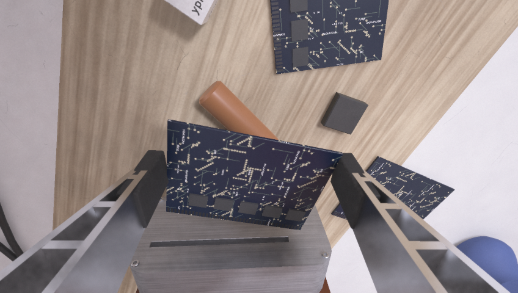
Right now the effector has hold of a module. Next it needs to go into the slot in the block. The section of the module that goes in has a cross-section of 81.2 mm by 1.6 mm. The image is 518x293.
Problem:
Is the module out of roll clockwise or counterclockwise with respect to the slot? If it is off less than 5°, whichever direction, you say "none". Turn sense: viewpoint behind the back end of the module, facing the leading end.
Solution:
none
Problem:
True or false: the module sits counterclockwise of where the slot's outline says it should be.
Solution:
False.
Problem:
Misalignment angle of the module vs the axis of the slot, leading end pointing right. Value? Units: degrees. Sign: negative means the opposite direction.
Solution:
-10.5
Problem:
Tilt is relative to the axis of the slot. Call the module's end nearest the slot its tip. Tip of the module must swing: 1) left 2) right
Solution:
2
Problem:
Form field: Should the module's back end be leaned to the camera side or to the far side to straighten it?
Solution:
The back end should be leaned 8.6° to the far side.
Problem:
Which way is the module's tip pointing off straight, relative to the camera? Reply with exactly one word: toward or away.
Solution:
away
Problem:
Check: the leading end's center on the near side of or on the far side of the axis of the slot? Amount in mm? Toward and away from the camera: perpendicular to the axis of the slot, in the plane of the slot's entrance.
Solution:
3.8 mm to the far side
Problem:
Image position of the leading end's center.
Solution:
[235, 220]
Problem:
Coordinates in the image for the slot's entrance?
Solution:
[220, 241]
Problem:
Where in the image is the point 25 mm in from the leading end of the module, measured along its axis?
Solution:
[243, 192]
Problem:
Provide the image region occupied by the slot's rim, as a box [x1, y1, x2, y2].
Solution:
[149, 236, 289, 246]
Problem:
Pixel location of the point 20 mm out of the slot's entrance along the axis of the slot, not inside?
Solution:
[219, 217]
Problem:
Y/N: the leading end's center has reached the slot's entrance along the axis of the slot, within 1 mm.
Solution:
no
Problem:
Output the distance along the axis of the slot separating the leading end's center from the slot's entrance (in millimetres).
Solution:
12.8
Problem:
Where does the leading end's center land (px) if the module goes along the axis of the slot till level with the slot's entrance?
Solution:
[236, 235]
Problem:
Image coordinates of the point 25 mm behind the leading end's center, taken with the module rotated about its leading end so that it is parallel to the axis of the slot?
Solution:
[235, 187]
